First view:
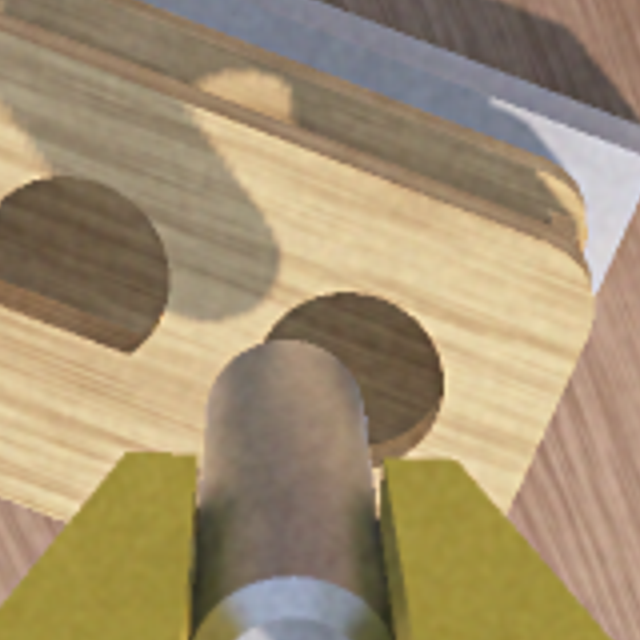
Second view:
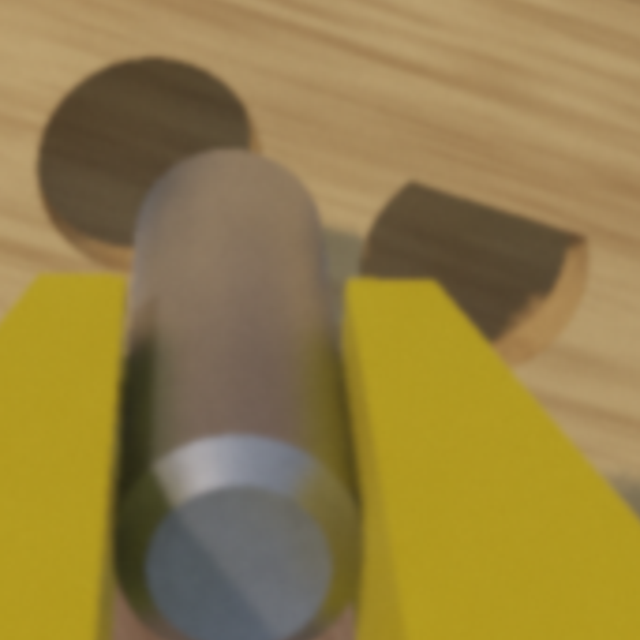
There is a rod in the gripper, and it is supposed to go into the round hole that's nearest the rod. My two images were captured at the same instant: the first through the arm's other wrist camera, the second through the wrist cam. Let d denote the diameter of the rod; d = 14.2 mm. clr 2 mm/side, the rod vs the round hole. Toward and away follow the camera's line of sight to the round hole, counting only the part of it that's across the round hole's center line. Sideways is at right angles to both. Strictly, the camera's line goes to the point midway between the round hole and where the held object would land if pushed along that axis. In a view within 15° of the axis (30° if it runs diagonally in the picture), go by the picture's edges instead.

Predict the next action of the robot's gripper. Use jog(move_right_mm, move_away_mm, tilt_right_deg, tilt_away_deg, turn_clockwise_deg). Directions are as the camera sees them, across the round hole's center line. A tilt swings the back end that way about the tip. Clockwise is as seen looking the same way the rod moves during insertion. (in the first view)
jog(5.2, 0.5, -6, 3, 0)

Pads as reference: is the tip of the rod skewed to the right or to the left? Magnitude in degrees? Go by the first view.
0 degrees

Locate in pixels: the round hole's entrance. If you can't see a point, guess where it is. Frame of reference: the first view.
[348, 383]

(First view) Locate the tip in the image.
[284, 407]

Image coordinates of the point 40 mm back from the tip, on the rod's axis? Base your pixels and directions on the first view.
[290, 590]

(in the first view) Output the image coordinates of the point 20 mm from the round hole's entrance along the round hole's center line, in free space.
[329, 461]

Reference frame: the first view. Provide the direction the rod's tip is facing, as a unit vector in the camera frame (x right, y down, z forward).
[0.01, -0.35, 0.94]

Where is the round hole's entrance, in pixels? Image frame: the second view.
[149, 167]

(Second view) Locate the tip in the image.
[228, 230]

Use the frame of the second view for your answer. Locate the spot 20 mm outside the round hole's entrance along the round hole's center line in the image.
[177, 245]

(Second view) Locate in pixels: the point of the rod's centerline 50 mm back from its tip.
[237, 524]

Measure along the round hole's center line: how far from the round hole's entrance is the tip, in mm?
12 mm

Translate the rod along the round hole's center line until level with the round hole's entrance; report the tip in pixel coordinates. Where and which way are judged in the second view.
[209, 185]

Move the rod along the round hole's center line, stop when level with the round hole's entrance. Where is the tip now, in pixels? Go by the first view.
[298, 364]

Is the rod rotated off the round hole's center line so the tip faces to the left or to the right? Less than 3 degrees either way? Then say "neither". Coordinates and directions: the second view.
Right

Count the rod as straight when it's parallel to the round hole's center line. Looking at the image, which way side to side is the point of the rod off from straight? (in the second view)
Right
